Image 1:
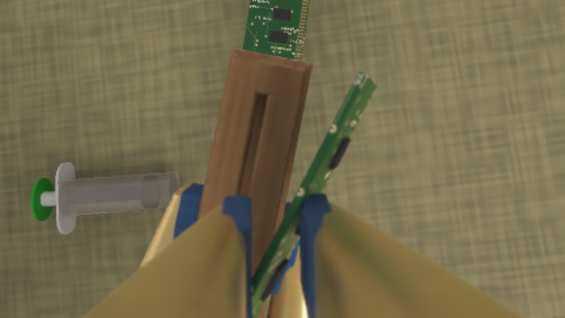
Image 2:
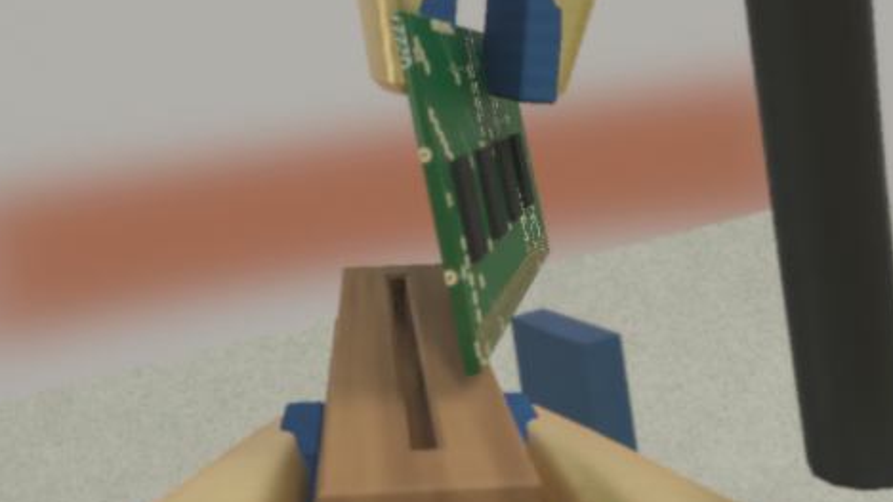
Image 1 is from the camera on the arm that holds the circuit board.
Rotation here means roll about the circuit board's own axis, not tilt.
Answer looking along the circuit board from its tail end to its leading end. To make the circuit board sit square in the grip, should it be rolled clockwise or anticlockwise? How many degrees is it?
anticlockwise, 29.8 degrees
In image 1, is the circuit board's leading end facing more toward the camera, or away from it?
away
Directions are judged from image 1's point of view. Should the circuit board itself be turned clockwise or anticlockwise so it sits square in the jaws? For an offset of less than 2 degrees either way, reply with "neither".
anticlockwise
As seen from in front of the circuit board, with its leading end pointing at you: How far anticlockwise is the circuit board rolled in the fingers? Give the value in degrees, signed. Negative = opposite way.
29.8
